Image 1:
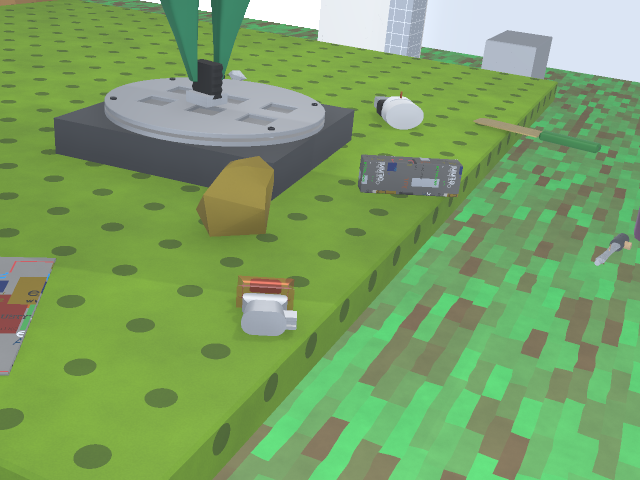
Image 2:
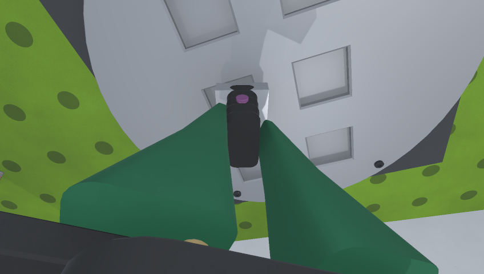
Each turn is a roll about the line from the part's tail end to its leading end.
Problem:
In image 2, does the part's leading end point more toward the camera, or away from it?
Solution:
away
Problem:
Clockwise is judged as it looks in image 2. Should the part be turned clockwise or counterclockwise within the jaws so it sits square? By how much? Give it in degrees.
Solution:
clockwise, 23.5°
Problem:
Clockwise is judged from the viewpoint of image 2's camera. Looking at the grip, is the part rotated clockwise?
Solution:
no
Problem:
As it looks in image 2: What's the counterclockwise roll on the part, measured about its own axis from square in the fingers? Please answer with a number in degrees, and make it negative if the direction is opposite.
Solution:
23.5
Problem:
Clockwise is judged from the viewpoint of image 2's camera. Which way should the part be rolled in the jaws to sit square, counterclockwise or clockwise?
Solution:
clockwise
